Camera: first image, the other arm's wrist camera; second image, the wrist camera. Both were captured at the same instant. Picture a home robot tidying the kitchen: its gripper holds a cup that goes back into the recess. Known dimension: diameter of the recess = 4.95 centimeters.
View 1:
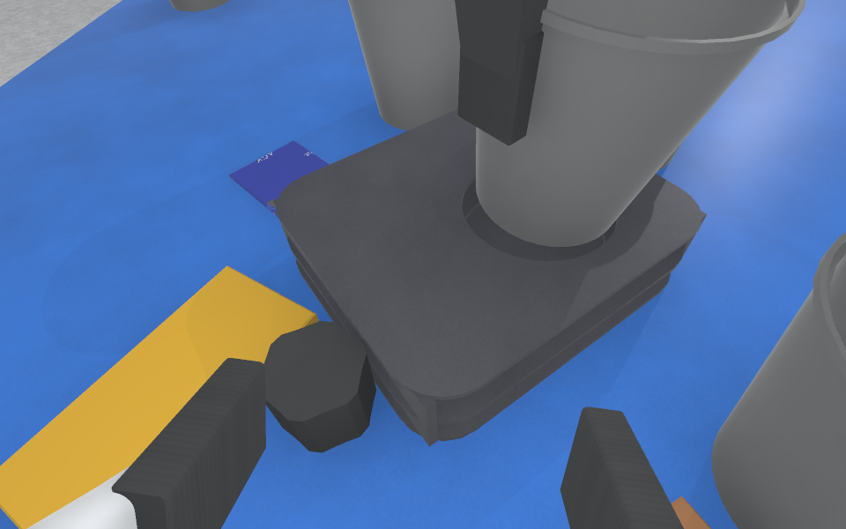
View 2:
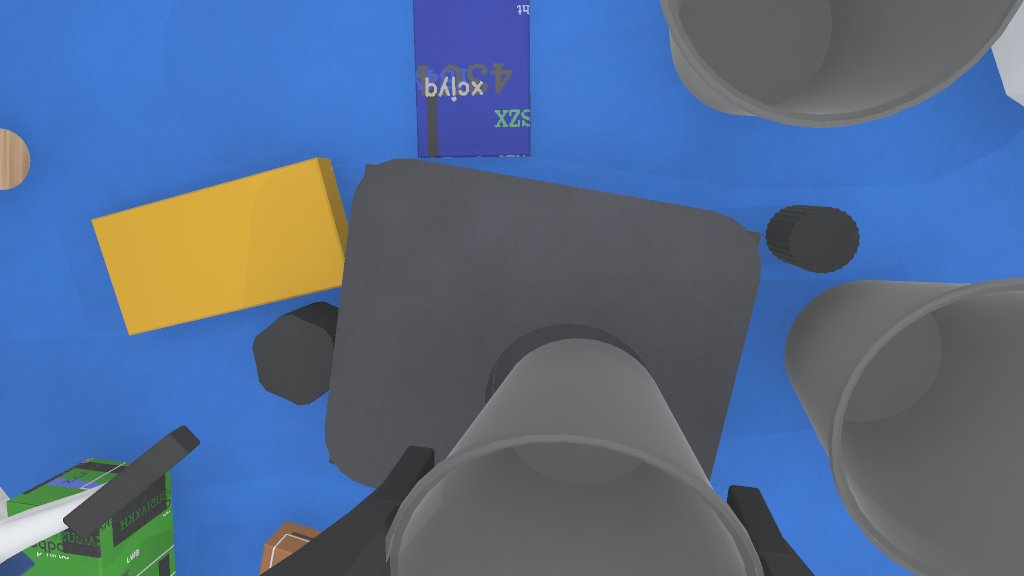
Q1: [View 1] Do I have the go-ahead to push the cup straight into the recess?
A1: No. Tilt the cup's tail end 6° left and 3° to the far side, pivoting on its leading end. Move the cup 2 mm left and 3 mm to the near side. Then guide it straight in.
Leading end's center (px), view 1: [545, 191]
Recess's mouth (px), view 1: [538, 203]
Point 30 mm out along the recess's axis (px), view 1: [554, 122]
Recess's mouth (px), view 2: [569, 409]
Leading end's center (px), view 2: [579, 415]
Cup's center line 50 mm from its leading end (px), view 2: [570, 537]
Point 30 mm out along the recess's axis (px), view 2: [563, 455]
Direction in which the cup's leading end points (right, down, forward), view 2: [0.14, -0.28, 0.95]
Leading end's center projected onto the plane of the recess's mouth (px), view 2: [580, 410]
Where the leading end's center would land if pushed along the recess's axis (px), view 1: [544, 199]
